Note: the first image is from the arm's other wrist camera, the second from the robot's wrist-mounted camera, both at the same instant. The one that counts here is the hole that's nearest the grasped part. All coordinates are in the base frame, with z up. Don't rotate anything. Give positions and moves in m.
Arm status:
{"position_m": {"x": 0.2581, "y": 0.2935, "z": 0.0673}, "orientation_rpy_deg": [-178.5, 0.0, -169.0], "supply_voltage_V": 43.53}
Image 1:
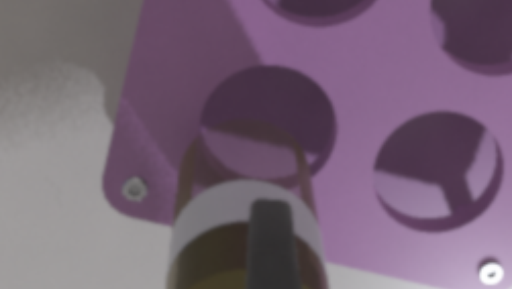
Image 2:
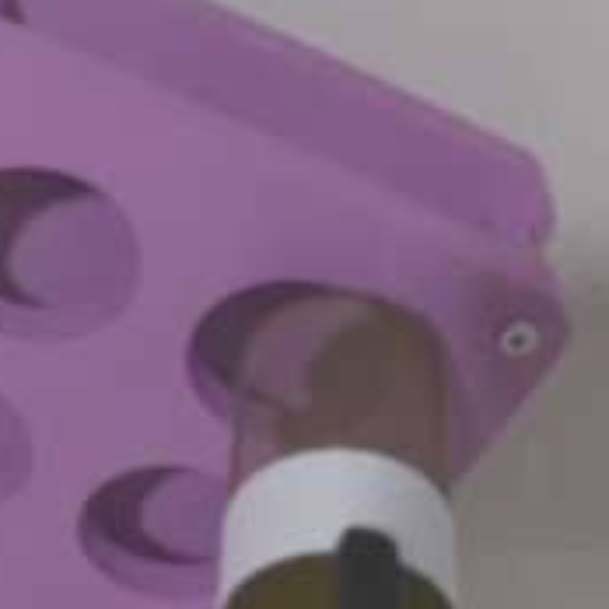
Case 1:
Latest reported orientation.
[-178.5, 0.0, -169.0]
